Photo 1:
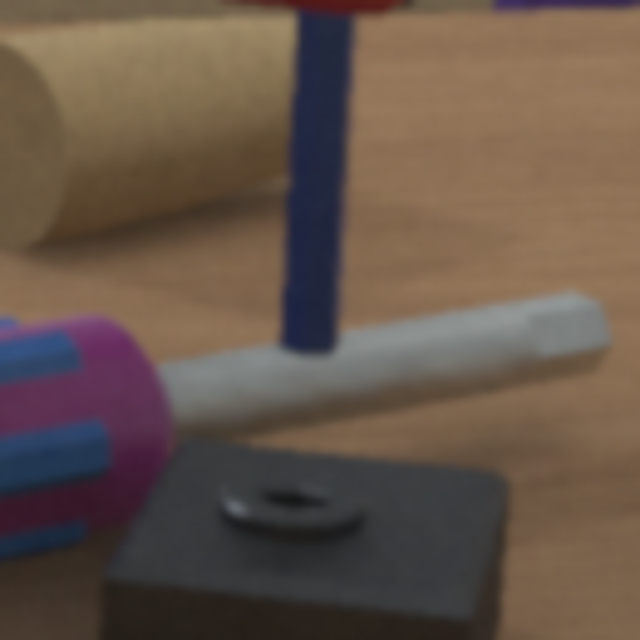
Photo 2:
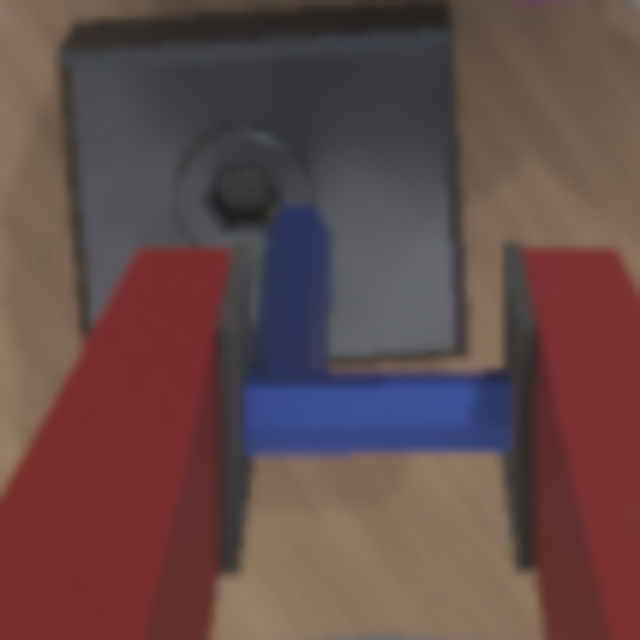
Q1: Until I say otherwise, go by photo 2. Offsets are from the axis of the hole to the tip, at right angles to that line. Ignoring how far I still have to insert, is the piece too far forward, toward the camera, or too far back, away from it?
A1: It's too far forward.
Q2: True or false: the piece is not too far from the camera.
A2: True
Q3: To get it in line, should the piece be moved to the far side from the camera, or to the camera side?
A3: To the far side from the camera, 1 mm.
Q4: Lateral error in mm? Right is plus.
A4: 5 mm
